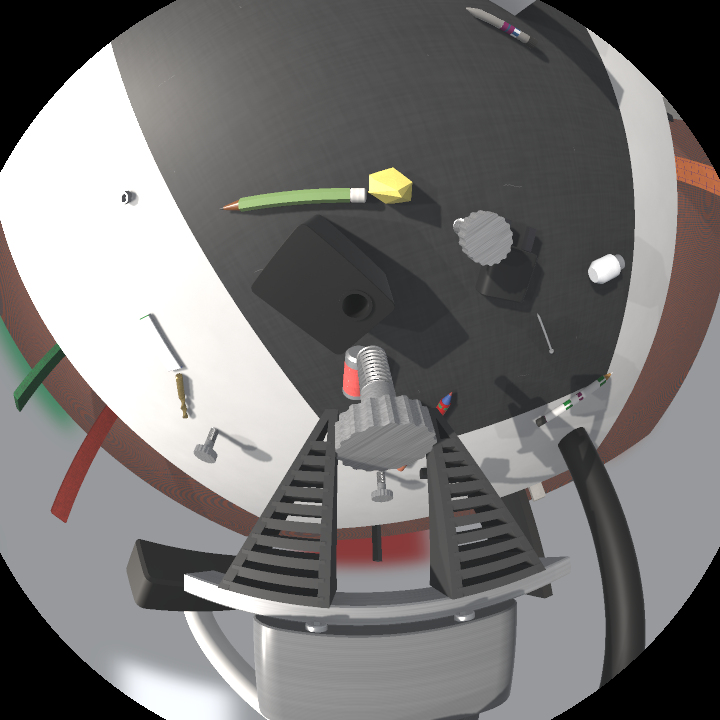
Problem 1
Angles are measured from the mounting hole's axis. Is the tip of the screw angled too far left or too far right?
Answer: Too far left
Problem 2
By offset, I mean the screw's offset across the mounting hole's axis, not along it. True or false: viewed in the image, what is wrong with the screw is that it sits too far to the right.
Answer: True
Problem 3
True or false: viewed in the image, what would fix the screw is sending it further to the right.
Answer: False
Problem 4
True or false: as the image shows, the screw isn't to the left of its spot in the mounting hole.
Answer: True
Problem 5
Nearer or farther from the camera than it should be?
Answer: farther
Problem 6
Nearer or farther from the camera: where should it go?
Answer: nearer
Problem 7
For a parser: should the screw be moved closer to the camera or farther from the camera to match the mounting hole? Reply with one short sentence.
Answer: It should be moved closer to the camera.
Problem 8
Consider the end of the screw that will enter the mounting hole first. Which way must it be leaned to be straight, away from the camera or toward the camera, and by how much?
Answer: Away from the camera, 4°
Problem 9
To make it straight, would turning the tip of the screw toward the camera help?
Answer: No
